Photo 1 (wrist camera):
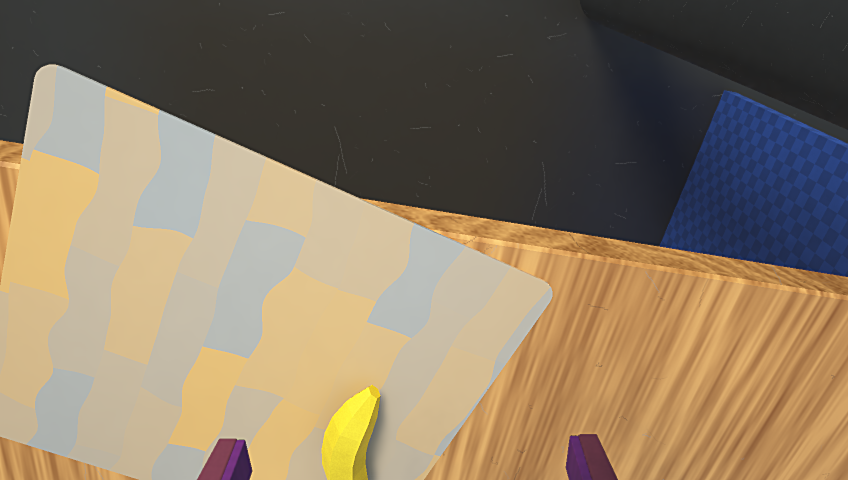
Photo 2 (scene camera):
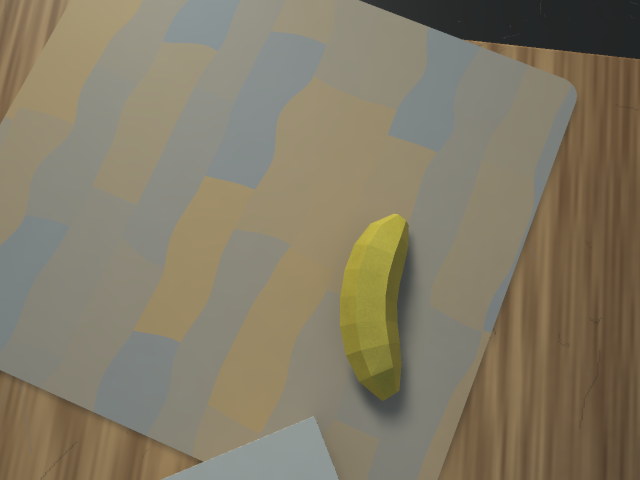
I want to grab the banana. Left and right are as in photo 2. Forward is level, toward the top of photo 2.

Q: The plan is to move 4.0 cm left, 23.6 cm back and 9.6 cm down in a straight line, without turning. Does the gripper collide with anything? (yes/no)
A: no
